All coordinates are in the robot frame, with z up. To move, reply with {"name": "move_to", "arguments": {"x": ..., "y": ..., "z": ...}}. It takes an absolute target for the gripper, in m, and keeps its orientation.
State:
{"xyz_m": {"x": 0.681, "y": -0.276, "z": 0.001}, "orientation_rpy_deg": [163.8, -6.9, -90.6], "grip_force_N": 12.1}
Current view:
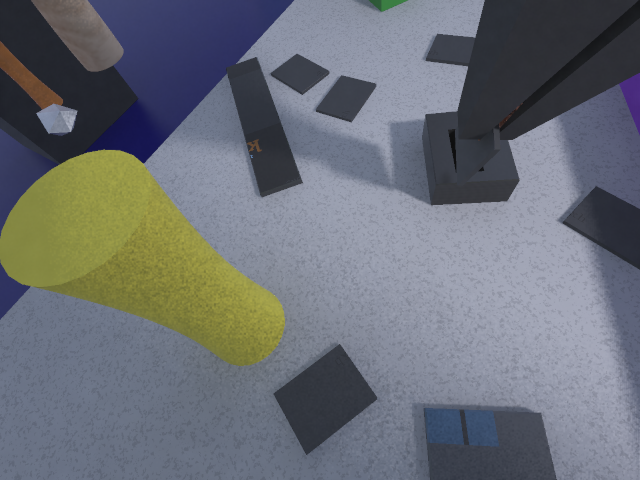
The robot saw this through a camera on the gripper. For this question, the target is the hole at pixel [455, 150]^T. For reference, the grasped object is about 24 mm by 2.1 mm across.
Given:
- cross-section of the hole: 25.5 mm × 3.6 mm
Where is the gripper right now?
{"x": 0.681, "y": -0.276, "z": 0.001}
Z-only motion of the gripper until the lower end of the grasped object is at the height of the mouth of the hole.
{"name": "move_to", "arguments": {"x": 0.681, "y": -0.276, "z": -0.009}}
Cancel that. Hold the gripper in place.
{"name": "move_to", "arguments": {"x": 0.681, "y": -0.276, "z": 0.001}}
